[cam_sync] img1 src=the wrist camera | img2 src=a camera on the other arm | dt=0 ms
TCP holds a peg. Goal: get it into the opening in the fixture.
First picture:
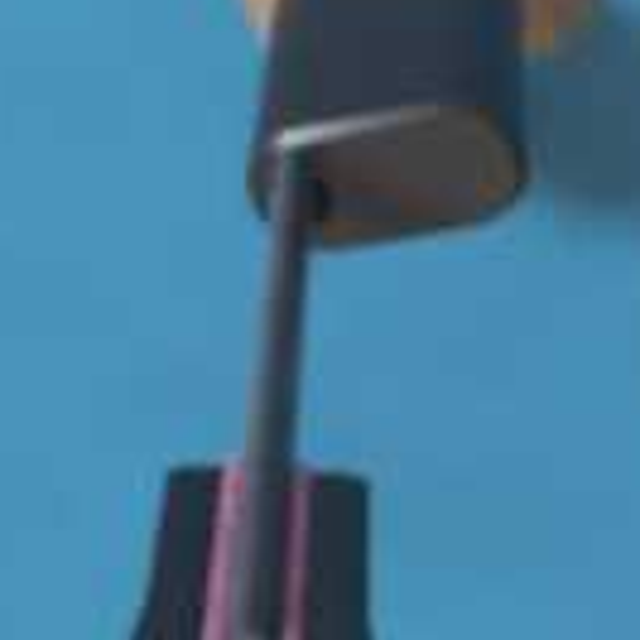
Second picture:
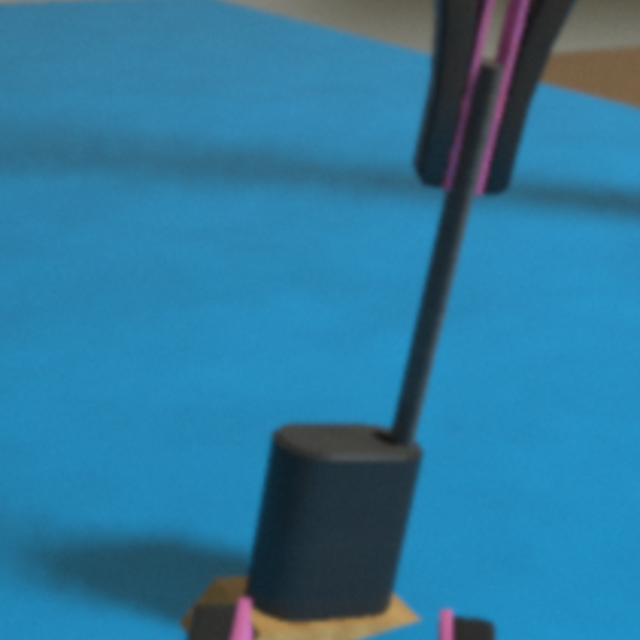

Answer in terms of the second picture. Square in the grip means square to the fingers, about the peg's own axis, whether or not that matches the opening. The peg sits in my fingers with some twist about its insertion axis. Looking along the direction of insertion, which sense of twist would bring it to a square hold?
Clockwise
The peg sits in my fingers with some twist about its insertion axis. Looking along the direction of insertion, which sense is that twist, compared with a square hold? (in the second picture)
Counterclockwise
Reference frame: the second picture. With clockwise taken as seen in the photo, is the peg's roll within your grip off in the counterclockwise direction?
Yes
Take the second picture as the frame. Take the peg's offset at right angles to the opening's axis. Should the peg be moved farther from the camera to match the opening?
Yes
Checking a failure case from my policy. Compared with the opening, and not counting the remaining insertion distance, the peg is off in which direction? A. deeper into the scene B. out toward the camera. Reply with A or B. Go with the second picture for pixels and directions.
B
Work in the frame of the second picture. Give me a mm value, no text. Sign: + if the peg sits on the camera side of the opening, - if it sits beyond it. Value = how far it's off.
5.1
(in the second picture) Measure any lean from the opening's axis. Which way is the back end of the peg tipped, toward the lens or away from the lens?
Toward the lens
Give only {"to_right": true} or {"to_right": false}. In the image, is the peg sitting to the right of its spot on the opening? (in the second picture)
{"to_right": true}
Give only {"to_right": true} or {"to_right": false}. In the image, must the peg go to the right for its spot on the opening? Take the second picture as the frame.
{"to_right": false}
